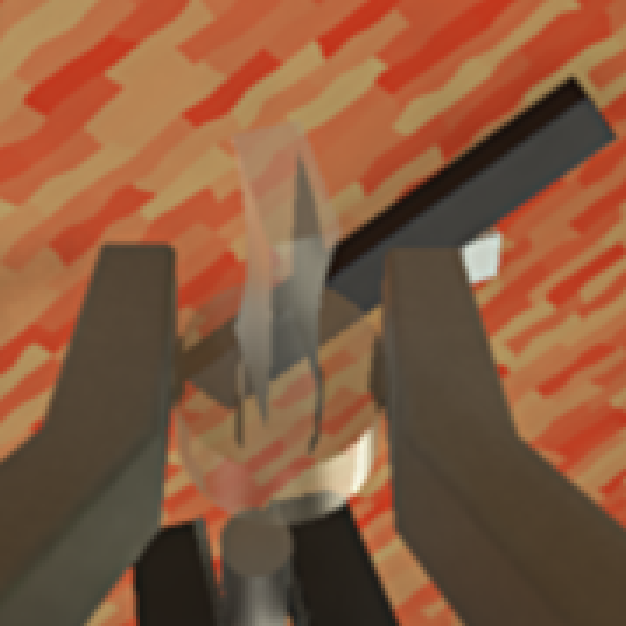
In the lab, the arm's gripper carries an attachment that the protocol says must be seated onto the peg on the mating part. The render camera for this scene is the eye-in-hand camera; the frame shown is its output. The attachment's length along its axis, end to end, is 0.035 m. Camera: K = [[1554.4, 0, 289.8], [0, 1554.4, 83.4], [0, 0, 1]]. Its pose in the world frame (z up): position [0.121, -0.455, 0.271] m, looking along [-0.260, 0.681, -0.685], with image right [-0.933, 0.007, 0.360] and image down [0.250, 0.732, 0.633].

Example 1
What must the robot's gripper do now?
Move the attachment 2 mm left and 3 mm toward the camera. Then push it straight on.

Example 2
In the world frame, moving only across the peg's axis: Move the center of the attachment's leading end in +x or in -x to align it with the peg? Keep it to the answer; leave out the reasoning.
+x

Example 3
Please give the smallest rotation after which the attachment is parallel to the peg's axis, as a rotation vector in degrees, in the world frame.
[0, 0, 0]

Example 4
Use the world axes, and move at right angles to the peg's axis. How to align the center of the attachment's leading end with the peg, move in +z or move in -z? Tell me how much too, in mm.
2 mm +z

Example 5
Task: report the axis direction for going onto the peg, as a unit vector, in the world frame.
[-0.03, 0.99, -0.14]
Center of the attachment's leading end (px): (277, 428)
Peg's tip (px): (255, 542)
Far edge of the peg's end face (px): (256, 507)
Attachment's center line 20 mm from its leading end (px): (281, 300)
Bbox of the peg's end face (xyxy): [219, 507, 291, 577]
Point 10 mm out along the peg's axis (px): (255, 493)
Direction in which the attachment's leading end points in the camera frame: [-0.02, 0.63, 0.78]
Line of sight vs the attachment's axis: 26.3°

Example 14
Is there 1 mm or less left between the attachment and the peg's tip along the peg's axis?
No
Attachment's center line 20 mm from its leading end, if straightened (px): (281, 300)
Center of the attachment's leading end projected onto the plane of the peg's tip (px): (275, 507)
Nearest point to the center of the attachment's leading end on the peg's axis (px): (256, 464)
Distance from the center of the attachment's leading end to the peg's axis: 4 mm
